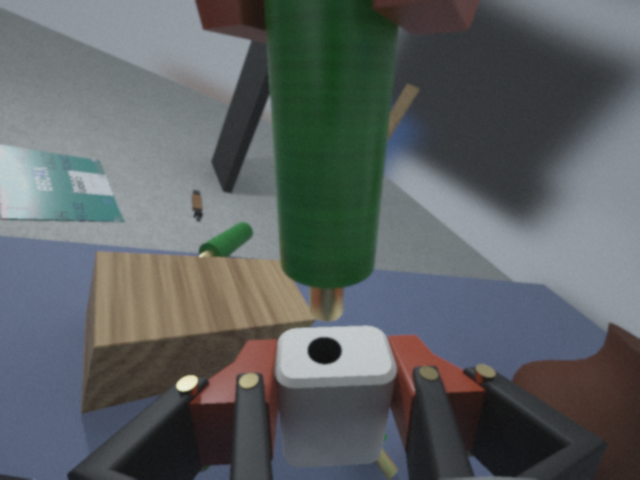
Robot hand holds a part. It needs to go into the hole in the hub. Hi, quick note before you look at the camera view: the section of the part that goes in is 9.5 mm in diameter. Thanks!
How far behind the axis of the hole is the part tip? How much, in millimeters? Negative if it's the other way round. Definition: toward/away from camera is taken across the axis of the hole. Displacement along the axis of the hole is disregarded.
-0.1

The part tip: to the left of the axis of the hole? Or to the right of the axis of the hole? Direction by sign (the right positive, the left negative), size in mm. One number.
+0.4

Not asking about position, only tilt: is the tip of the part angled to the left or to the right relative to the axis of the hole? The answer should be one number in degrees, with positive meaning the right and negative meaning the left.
0

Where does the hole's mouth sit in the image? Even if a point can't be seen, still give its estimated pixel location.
(324, 349)

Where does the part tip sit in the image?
(326, 310)

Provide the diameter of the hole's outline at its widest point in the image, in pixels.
33 px

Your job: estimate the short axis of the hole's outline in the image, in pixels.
27 px

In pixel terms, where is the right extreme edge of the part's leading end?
(342, 310)

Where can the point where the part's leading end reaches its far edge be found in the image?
(326, 299)

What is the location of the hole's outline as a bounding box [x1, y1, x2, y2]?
[308, 337, 341, 363]

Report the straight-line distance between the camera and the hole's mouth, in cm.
9.3 cm

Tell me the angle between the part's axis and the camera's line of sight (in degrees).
49°

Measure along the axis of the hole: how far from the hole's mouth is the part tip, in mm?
15.7 mm

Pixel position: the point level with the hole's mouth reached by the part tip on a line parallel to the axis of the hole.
(325, 350)

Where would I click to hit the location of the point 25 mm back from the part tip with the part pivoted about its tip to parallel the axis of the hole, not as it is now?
(328, 229)

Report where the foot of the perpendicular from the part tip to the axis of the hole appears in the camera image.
(325, 310)

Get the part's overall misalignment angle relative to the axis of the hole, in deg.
0°
